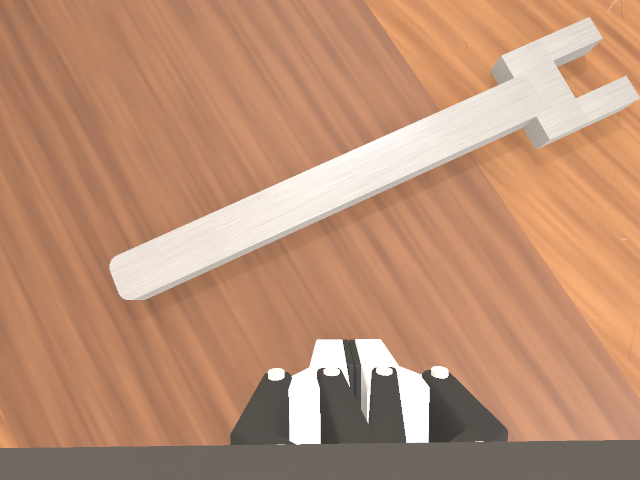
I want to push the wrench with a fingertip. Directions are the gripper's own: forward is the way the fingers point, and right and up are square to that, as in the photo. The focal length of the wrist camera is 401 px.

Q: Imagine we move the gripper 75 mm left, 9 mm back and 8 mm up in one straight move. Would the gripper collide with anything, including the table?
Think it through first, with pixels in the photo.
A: Path of the gripper's tip: [348, 366] to [125, 356]
Height above the table: 5 mm to 16 mm
Nothing is in the way.
Answer: No
